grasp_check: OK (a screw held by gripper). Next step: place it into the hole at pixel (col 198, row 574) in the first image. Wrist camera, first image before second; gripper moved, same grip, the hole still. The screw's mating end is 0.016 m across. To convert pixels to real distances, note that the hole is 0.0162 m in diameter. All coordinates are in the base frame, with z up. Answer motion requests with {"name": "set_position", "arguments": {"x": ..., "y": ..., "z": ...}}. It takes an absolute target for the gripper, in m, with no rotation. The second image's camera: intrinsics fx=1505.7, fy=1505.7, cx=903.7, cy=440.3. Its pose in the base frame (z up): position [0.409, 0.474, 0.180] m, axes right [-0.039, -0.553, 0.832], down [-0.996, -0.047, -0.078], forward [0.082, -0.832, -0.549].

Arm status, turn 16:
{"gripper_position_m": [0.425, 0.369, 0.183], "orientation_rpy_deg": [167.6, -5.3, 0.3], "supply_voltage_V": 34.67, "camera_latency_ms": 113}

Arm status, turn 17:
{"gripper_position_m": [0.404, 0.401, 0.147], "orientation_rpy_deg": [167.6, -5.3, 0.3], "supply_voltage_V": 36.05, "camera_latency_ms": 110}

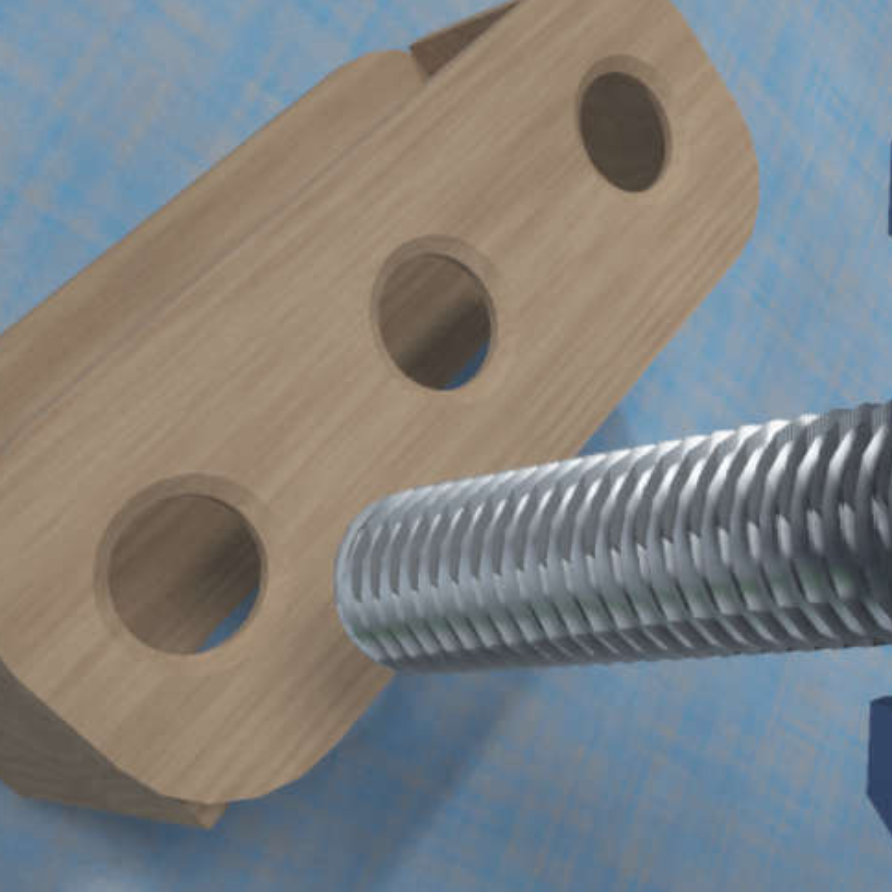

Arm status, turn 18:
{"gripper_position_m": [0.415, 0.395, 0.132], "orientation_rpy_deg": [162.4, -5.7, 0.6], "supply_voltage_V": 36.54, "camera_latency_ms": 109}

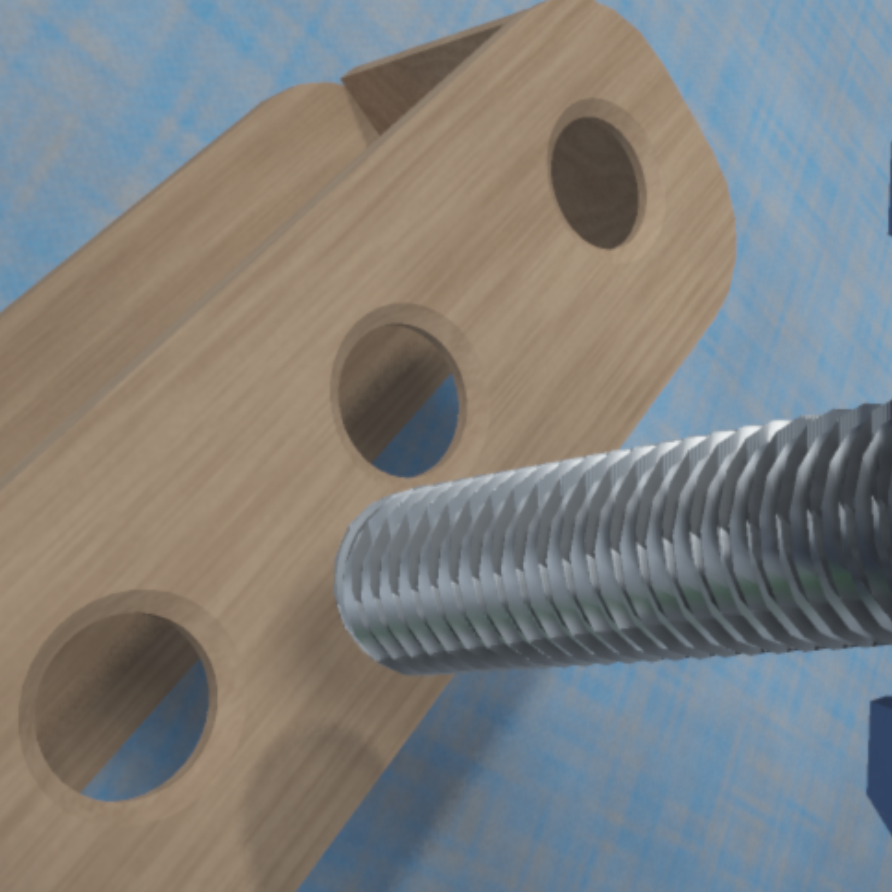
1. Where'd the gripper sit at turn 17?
[0.404, 0.401, 0.147]
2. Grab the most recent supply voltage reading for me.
36.54 V
